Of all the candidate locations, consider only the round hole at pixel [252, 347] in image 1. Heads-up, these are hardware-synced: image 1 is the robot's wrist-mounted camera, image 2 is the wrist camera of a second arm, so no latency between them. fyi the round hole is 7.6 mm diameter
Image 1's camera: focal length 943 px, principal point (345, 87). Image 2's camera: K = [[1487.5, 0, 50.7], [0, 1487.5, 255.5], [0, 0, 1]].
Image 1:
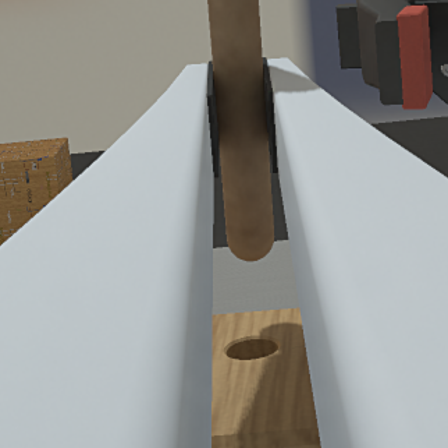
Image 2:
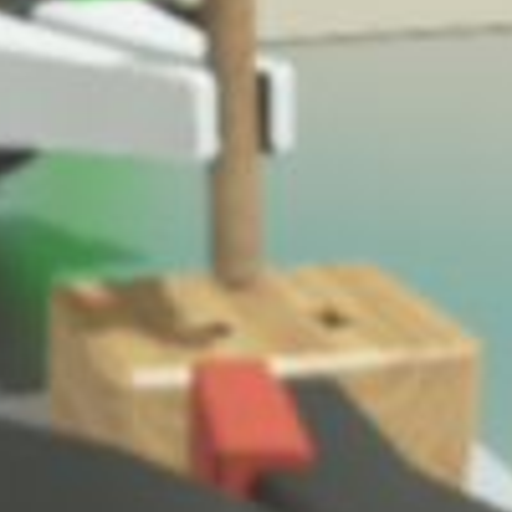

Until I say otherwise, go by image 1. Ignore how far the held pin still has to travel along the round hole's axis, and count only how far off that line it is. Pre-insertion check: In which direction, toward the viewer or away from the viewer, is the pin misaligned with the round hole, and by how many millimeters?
Away from the viewer, 10.8 mm

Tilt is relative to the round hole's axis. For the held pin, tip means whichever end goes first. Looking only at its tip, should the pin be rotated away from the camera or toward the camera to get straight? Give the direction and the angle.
Toward the camera, 7°

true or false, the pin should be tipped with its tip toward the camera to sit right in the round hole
true

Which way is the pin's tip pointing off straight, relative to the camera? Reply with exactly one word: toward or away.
away

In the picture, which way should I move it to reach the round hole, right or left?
left

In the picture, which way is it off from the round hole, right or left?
right

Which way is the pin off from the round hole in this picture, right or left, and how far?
Right, 1.3 mm
